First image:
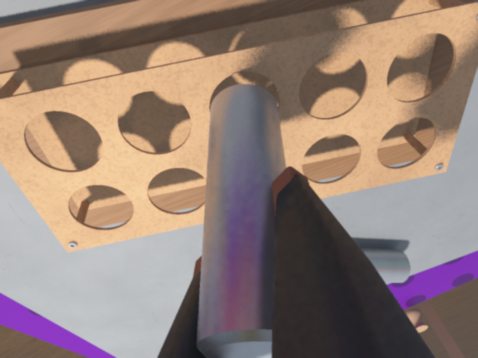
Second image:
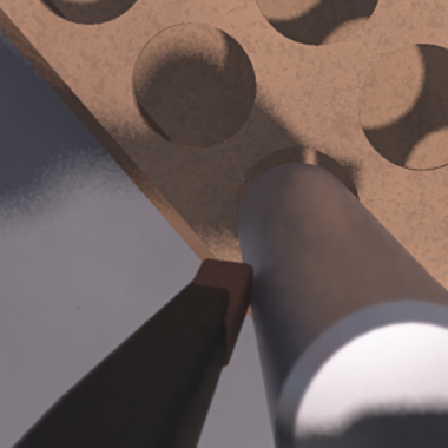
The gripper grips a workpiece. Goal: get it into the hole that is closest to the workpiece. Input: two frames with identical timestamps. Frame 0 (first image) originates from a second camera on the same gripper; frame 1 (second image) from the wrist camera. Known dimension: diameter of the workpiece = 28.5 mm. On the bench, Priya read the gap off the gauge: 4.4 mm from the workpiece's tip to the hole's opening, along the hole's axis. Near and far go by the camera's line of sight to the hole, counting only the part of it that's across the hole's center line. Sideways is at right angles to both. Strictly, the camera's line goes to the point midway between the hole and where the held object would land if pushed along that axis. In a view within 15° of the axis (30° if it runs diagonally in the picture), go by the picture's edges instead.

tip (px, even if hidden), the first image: (243, 109)
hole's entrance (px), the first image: (244, 106)
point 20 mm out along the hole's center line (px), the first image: (253, 129)
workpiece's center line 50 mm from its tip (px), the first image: (247, 206)
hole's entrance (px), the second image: (297, 208)
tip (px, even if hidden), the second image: (295, 218)
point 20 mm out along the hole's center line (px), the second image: (287, 230)
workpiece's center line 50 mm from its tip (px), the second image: (332, 290)
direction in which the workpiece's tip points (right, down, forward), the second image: [-0.21, -0.11, 0.97]
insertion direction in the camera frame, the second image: [0.04, -0.11, 0.99]
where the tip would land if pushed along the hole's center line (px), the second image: (297, 214)
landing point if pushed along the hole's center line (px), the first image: (242, 104)
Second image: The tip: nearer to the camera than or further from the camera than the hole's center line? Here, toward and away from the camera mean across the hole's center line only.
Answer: further
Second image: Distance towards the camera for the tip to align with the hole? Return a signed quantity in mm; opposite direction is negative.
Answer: 1
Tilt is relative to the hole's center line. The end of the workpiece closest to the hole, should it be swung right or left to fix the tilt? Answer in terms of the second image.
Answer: It should be swung right.
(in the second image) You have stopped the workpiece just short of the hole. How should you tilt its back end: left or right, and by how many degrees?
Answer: Left, 13°
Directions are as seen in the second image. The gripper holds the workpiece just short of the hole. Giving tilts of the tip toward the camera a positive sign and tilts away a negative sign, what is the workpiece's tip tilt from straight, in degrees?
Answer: -6°
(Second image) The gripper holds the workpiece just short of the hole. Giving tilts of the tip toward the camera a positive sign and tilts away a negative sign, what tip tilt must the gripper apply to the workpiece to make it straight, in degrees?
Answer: +6°
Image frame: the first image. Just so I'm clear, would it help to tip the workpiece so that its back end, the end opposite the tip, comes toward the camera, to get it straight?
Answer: Yes
